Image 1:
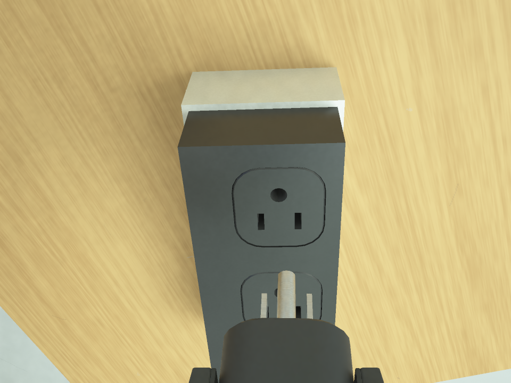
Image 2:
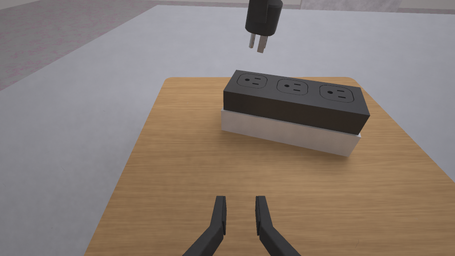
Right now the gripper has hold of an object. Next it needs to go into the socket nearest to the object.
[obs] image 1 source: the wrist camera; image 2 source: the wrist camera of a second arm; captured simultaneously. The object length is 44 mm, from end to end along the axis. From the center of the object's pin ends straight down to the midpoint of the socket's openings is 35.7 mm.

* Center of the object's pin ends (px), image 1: [286, 288]
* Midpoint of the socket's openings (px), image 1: [279, 209]
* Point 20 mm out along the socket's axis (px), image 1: [279, 248]
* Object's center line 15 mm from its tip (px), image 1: [286, 334]
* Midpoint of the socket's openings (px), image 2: [252, 80]
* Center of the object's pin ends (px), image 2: [256, 48]
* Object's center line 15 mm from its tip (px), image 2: [259, 34]
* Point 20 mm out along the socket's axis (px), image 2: [253, 63]
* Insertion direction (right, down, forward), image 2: [0.00, 0.74, 0.67]
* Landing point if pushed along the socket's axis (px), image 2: [253, 79]
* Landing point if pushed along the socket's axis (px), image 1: [284, 211]
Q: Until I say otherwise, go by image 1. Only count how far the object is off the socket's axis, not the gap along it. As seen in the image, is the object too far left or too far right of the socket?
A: Too far right
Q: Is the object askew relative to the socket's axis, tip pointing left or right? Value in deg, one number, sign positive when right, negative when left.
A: 1
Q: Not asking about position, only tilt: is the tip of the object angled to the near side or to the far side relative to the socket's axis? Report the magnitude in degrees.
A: Near side, 7°
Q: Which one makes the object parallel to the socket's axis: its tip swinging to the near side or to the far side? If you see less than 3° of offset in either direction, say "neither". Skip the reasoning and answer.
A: Far side
